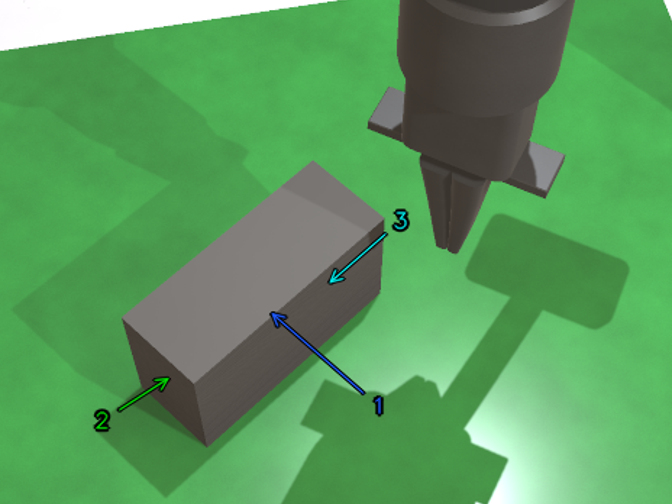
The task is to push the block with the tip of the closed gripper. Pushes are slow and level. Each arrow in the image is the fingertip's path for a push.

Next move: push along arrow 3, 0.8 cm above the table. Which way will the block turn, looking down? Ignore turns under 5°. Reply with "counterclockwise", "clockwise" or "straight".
straight
